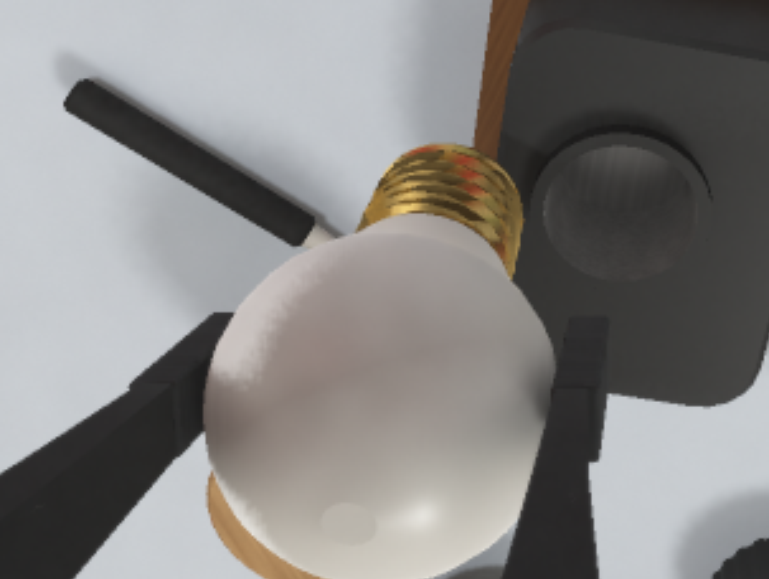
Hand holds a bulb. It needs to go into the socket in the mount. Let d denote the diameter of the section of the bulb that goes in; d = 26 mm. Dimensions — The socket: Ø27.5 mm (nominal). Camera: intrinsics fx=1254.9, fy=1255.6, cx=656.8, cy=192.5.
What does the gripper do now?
Shift the bulb 29 mm right. Then guide it straight in.
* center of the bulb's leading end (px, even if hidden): [449, 207]
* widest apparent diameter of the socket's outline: 155 px
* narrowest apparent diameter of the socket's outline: 134 px
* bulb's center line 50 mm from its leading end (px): [394, 383]
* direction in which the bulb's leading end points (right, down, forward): [0.00, -0.46, 0.89]
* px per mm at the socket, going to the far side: 4.9
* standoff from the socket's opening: 8 mm
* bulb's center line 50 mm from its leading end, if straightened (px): [393, 385]
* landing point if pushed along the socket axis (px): [456, 186]
